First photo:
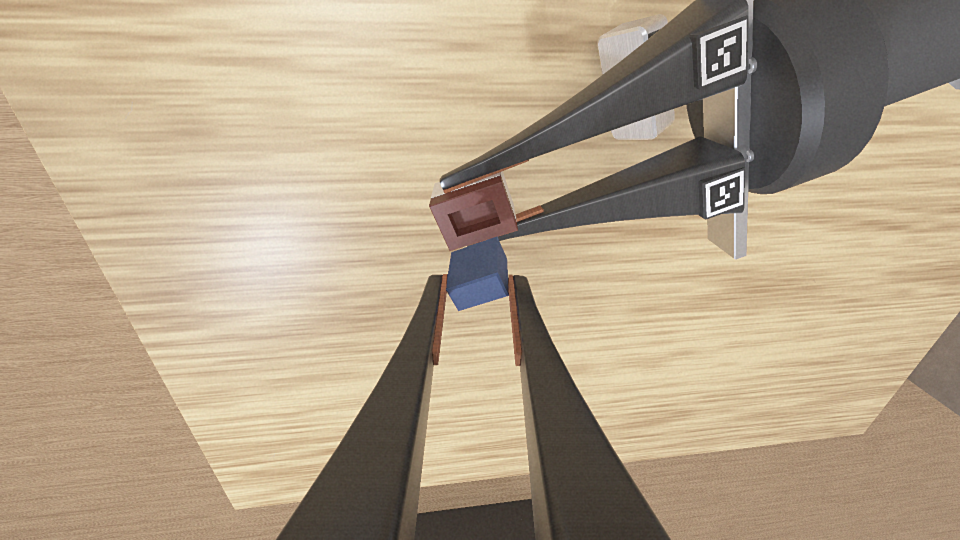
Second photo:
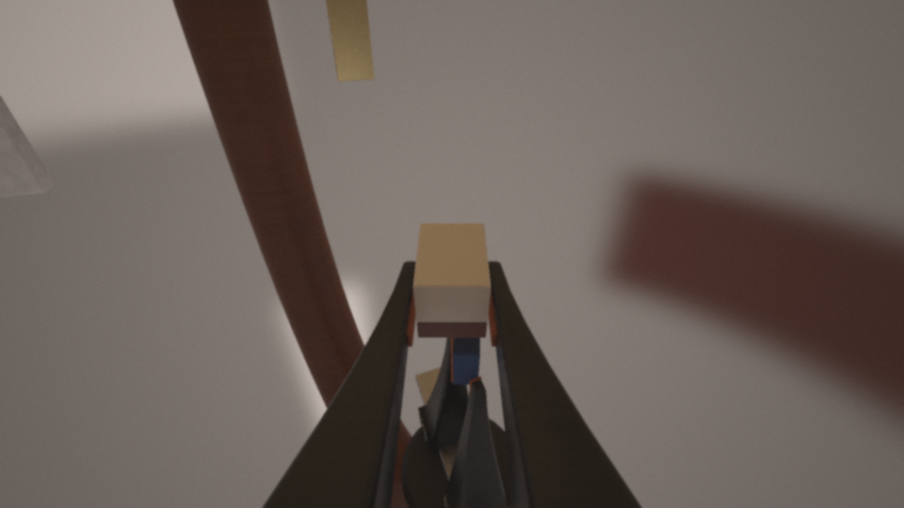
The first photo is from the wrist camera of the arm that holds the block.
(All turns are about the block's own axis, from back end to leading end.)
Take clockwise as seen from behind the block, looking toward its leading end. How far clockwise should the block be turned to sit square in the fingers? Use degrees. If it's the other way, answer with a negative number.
+24
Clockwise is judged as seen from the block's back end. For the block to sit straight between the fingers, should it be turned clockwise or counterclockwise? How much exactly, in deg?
24° clockwise
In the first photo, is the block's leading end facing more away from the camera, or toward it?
away
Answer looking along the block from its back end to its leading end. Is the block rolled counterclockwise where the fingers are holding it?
yes
